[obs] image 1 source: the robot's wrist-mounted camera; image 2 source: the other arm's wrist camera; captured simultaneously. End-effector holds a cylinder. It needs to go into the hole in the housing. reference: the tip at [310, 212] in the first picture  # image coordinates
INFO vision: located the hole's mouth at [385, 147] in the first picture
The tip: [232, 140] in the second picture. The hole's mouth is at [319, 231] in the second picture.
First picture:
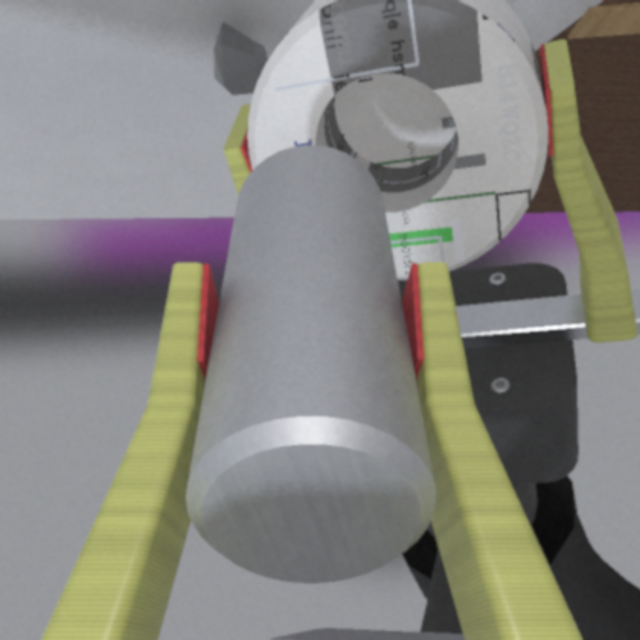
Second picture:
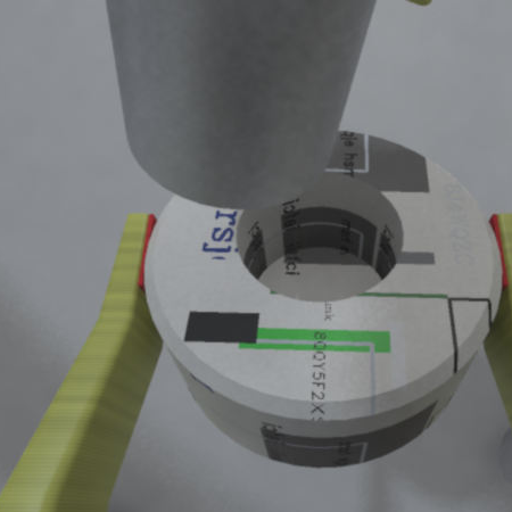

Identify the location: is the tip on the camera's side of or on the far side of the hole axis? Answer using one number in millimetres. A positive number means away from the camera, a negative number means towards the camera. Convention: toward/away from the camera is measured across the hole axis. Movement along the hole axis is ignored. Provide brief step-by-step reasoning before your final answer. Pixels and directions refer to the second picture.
The second picture: tip at [232, 140], hole at [319, 231]
The first picture: tip at [310, 212], hole at [385, 147]
Let g be the gap along the axis, d the offset away from the second picture's camera, and s the offset to the right in the second picture
s ≈ -13.0 mm
In the second picture it looks 13.3 mm out along the axis: 0.63 g + 0.77 d + 0.08 s = 13.3
In the first picture it looks 15.6 mm out along the axis: 0.39 g - 0.77 d - 0.5 s = 15.6
Solving: g = 23.0 mm, d = -0.2 mm
Final answer: -0.2
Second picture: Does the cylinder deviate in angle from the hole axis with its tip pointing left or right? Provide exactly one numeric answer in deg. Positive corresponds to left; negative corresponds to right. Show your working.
Tip at [232, 140]
10 mm back along its center line: [236, 84]
If it were straight, that would be at [221, 80]
The difference has a component of 14.4 px right
At about 7.7 px/mm, that's 14.4 / 7.7 = 1.9 mm
Its tail end leans asin(1.9 / 10) = 11° that way, so its tip points left
Final answer: 11
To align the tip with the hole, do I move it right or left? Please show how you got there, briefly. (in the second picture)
Tip at [232, 140], hole at [319, 231]
Gap along the axis ≈ 22.9 mm
Pushed straight in, it lands at [249, 237]
Its miss has a component of 70.8 px left
Scale that way ≈ 5.46 px/mm
Offset = 70.8 / 5.46 = 13.0 mm
Final answer: right
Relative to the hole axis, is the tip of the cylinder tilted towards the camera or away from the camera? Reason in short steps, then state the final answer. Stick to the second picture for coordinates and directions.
If it were straight, the cylinder would be seen about 50° from end-on
It's seen about 46° from end-on
Its tail end leans 50 - 46 = 4° towards the camera, so its tip points away from the camera
Final answer: away
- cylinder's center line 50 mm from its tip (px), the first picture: [310, 374]
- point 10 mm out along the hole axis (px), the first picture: [380, 166]
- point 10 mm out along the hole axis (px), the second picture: [319, 193]
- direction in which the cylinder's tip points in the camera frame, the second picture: [-0.20, 0.53, 0.83]
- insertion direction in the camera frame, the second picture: [-0.01, 0.57, 0.82]
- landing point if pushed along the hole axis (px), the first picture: [330, 164]
